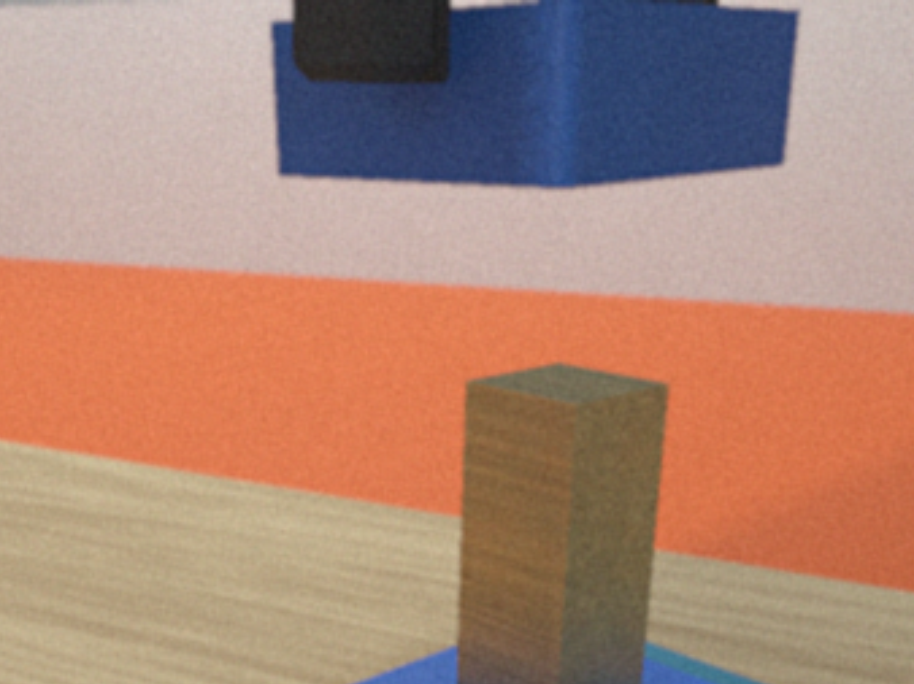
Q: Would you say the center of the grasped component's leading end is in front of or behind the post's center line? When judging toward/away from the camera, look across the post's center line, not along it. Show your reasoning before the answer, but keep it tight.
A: Lower end at x=530, y=171, post at x=567, y=381
Gap along the axis ≈ 26.0 mm
Pushed straight on, it lands at x=521, y=372
Its miss has a component of 8.4 px away from the viewer
Scale that way ≈ 1.48 px/mm
Offset = 8.4 / 1.48 = 5.7 mm
So: Behind

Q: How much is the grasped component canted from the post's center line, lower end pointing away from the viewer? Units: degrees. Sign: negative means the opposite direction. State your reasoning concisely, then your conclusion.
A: If it were straight, the grasped component would be seen about 87° from end-on
It's seen about 87° from end-on
Its rear end leans 87 - 87 = 0°
So: 0

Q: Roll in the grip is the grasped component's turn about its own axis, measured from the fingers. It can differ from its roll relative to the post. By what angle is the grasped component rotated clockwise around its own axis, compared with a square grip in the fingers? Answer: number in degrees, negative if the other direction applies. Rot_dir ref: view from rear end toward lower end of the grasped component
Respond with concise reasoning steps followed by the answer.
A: Across its lower end, its midline runs from x=398, y=166 to x=690, y=176
Square in the fingers, that would run from x=391, y=167 to x=697, y=175
So it's rolled about 4° clockwise
So: 4

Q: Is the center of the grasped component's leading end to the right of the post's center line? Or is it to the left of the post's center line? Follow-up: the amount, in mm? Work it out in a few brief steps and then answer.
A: Lower end at x=530, y=171, post at x=567, y=381
Gap along the axis ≈ 26.0 mm
Pushed straight on, it lands at x=521, y=372
Its miss has a component of 46.3 px to the left
Scale that way ≈ 7.42 px/mm
Offset = 46.3 / 7.42 = 6.2 mm
So: 6.2 mm left

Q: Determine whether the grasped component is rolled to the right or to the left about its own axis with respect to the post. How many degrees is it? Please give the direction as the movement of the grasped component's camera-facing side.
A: 3° right
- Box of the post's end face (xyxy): [464, 362, 669, 404]
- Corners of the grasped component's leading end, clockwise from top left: x=270, y=176, x=506, y=158, x=791, y=165, x=566, y=190
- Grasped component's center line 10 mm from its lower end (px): x=532, y=86
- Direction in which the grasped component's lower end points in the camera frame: [0.02, 0.91, 0.41]
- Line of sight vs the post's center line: 78°
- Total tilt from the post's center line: 1°
